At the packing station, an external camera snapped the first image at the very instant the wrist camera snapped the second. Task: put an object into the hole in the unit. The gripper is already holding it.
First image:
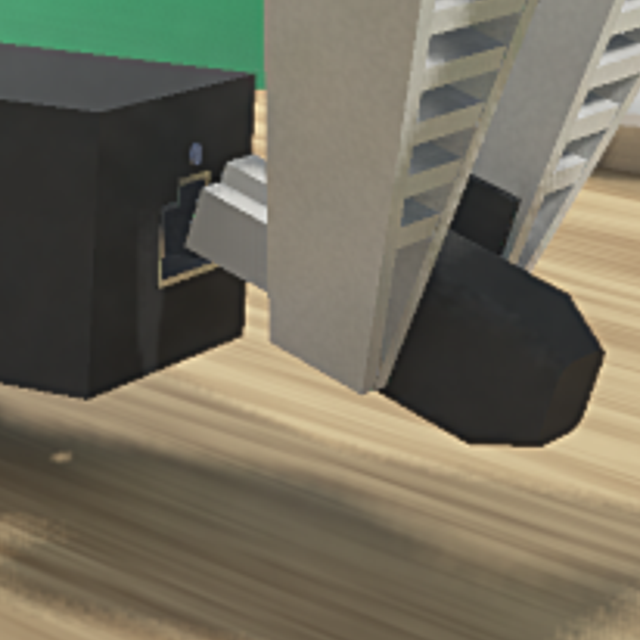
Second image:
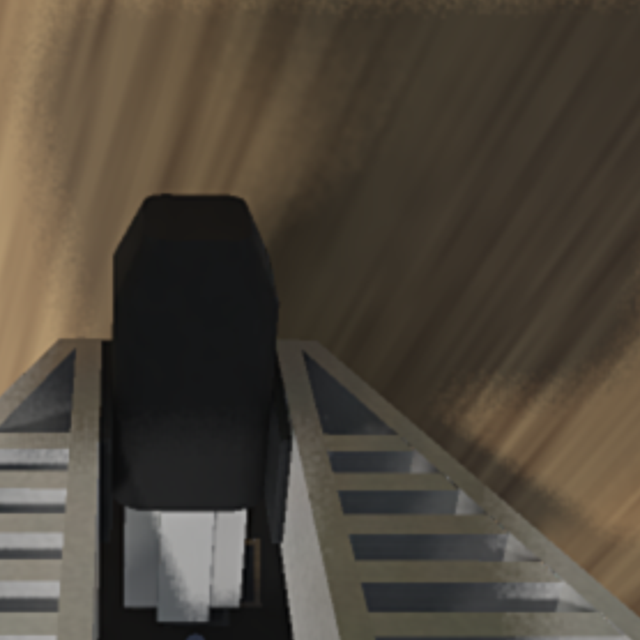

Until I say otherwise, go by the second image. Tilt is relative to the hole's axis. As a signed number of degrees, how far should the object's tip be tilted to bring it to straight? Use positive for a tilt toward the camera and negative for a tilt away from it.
-16°

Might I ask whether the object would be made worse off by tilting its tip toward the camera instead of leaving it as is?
Yes

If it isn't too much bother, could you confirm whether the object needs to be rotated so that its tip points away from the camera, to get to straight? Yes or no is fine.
Yes

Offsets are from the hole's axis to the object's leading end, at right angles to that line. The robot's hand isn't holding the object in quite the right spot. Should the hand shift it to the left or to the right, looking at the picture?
It should shift it to the right.

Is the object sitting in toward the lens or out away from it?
in

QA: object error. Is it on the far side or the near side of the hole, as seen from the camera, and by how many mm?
Near side, 3.1 mm

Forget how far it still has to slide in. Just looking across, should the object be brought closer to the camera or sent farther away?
farther away

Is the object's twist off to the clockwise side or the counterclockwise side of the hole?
counterclockwise

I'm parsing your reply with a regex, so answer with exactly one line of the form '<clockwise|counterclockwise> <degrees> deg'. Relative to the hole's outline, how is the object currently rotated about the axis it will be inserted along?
counterclockwise 4 deg

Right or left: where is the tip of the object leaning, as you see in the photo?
left

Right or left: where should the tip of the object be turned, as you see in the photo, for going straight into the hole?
right

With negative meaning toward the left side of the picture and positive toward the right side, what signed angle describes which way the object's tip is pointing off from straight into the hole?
-9°
